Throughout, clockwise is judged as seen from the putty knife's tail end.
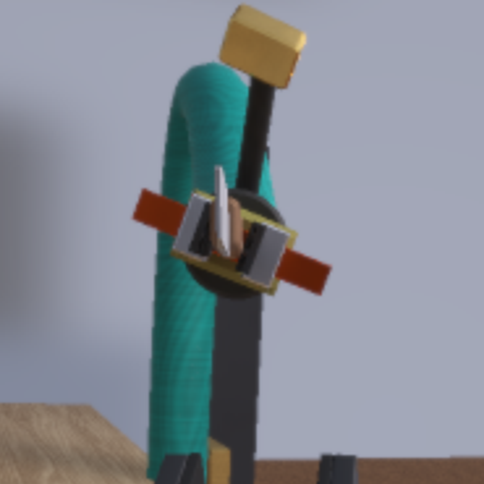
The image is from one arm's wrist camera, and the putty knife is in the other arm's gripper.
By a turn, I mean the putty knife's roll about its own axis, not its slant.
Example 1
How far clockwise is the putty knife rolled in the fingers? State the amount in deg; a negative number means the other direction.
+22.3
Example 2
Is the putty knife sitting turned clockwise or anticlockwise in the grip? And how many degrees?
22.3 deg clockwise
